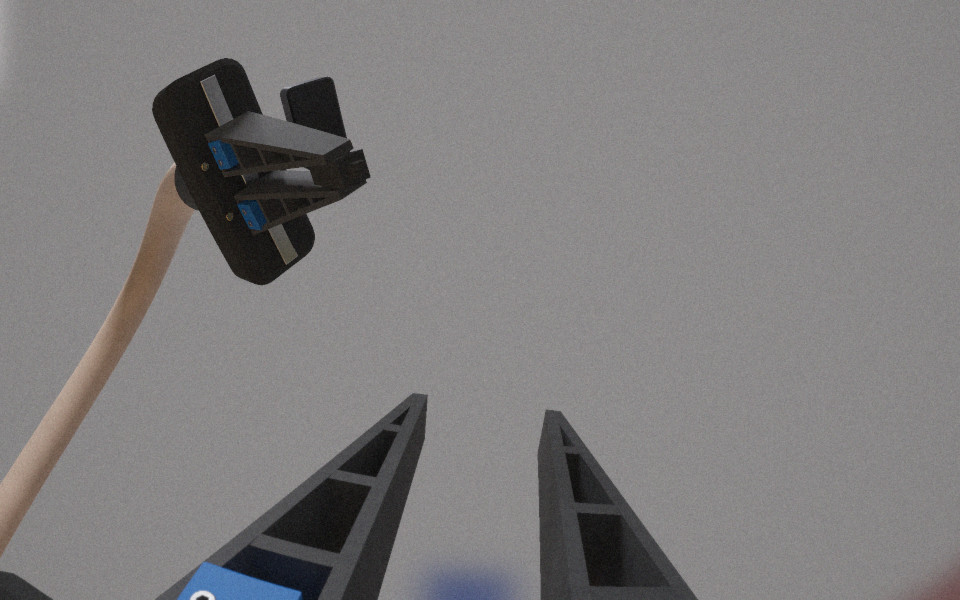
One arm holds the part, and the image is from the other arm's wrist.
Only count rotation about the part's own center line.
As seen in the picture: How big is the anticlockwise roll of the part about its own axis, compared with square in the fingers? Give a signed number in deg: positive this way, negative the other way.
-7
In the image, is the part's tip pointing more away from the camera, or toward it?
Toward
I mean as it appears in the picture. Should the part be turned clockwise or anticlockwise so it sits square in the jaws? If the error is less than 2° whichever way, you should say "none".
Anticlockwise
